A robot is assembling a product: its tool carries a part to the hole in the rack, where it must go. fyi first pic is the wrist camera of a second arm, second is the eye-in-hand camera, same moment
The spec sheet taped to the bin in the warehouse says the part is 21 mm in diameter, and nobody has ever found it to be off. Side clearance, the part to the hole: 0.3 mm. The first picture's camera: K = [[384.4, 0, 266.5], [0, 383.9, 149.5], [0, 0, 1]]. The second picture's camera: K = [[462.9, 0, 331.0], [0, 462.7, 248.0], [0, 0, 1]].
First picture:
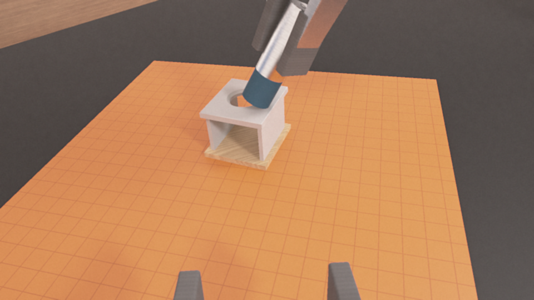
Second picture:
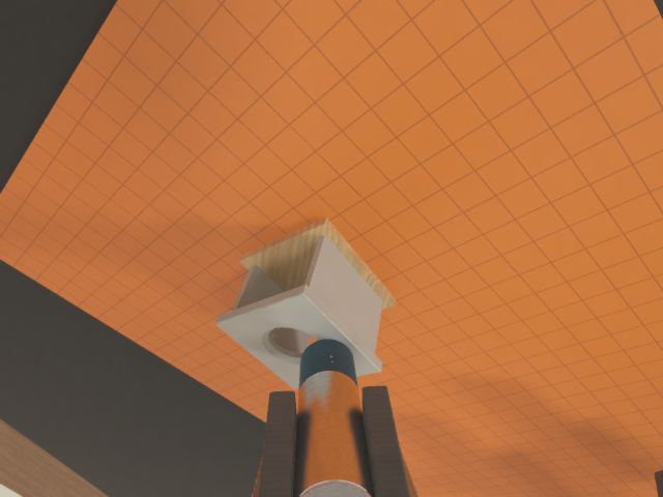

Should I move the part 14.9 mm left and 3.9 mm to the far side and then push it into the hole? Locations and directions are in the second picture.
No. Tilt the part's tail end 7 degrees left and 29 degrees to the far side, pivoting on its tip. Then make that move, and guide it straight in.
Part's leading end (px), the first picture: (255, 99)
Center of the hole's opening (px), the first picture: (244, 97)
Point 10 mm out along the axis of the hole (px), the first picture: (242, 85)
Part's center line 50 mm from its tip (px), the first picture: (289, 36)
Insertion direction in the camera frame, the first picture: [0.05, 0.78, 0.62]
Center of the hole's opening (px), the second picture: (292, 346)
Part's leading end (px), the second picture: (327, 362)
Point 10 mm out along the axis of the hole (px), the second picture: (285, 368)
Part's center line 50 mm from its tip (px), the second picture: (331, 455)
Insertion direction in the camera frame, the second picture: [0.19, -0.68, 0.70]
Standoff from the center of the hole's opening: 5.1 mm
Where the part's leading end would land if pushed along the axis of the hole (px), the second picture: (329, 351)
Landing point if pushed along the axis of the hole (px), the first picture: (256, 106)

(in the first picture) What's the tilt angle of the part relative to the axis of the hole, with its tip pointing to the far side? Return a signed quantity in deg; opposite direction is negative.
-1

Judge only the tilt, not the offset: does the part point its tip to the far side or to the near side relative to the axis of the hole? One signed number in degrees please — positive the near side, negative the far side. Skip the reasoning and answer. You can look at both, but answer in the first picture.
+1
